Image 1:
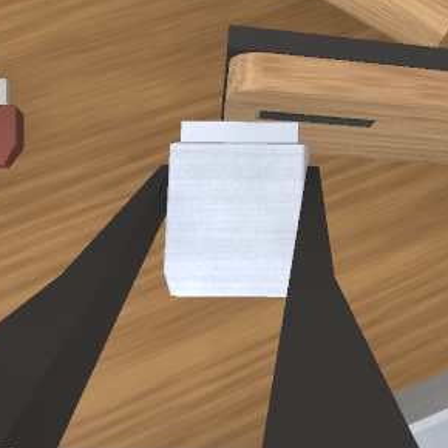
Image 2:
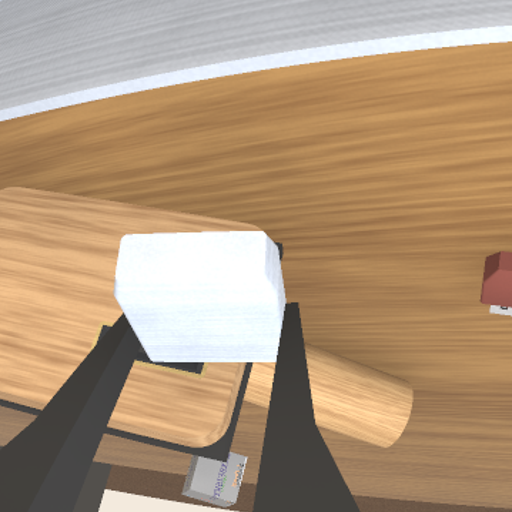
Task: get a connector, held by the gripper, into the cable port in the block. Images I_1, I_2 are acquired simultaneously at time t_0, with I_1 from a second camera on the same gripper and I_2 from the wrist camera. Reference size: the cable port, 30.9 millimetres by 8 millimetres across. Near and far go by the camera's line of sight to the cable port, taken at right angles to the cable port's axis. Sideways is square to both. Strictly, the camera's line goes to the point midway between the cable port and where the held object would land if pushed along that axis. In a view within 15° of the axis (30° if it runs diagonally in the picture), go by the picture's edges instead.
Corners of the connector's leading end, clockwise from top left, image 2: (166, 336), (281, 335), (280, 362), (164, 362)
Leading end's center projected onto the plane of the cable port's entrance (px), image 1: (242, 116)
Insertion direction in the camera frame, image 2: [0.00, 0.43, 0.90]
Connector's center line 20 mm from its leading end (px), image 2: (210, 313)
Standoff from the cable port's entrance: 2 mm
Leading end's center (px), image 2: (222, 349)

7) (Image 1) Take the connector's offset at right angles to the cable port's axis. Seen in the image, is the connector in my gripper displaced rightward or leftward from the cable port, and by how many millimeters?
Leftward, 20 mm

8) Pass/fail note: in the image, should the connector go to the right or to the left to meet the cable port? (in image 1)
To the right

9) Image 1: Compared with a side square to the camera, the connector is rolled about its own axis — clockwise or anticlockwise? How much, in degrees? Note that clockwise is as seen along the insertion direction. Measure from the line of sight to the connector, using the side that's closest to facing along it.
9.6° anticlockwise
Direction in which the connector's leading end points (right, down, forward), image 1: [0.01, -0.99, 0.15]
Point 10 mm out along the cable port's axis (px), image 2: (141, 333)
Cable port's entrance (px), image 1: (317, 119)
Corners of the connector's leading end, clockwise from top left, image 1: (181, 120), (298, 121), (300, 128), (188, 127)

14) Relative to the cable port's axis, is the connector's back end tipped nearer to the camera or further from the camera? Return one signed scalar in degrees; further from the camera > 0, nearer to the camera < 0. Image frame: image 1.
2.0
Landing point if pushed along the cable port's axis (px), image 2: (223, 352)
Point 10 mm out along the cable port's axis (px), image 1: (316, 155)
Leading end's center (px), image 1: (242, 124)
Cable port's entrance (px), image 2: (150, 349)

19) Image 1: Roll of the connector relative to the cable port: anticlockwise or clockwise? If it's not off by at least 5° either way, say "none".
Anticlockwise

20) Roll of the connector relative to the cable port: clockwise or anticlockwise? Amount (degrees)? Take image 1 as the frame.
12.2° anticlockwise
